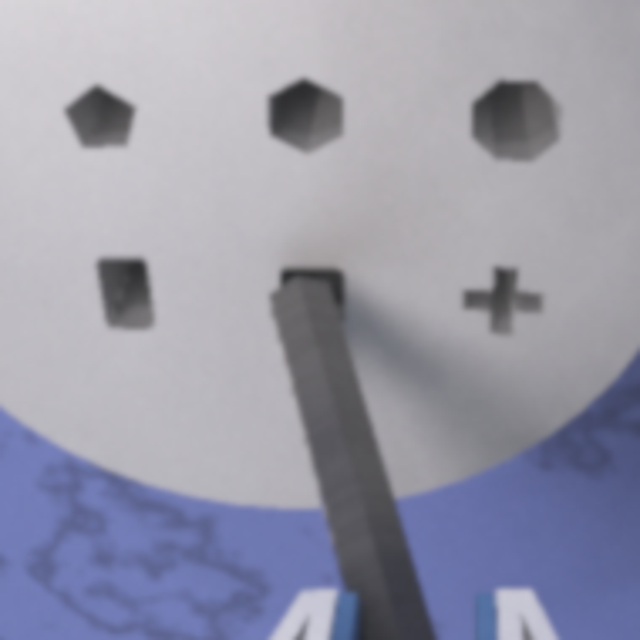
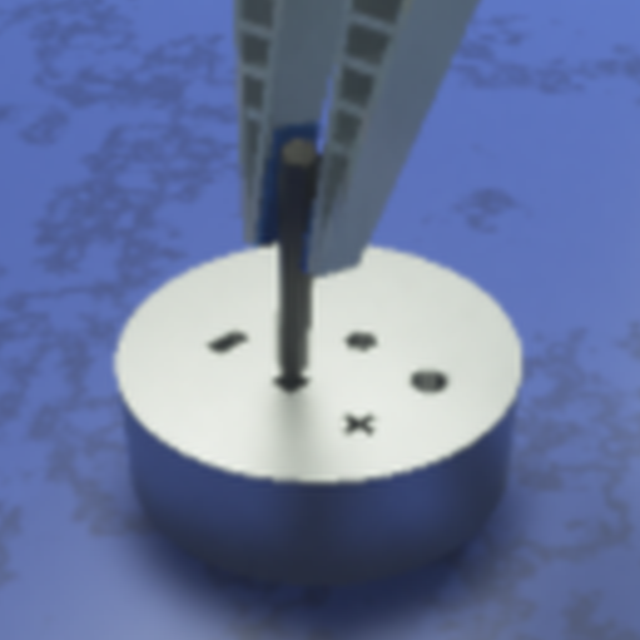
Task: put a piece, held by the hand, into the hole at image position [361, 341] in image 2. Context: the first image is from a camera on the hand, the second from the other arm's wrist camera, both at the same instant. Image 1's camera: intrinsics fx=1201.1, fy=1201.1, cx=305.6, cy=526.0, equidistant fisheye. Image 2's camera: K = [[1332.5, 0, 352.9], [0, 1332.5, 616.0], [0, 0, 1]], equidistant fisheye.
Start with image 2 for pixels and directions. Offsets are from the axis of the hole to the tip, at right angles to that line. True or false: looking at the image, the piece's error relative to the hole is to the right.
False

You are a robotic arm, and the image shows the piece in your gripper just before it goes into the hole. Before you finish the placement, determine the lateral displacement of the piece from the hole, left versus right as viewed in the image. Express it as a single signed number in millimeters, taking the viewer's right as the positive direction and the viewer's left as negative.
-17.5 mm

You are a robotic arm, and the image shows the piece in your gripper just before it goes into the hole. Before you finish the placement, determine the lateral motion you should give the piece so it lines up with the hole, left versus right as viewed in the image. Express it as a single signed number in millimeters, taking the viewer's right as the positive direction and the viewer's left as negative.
+17.5 mm

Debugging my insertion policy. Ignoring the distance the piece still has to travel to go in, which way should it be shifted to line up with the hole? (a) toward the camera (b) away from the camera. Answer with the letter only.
b

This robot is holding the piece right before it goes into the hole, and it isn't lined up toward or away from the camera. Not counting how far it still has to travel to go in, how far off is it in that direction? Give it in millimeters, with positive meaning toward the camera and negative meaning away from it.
+15.2 mm

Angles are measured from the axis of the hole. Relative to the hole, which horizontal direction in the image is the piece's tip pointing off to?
Left

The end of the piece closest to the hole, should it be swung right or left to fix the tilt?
It should be swung right.

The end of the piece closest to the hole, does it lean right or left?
It leans left.

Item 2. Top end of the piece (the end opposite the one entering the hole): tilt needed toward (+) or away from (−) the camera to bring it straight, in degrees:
-21°
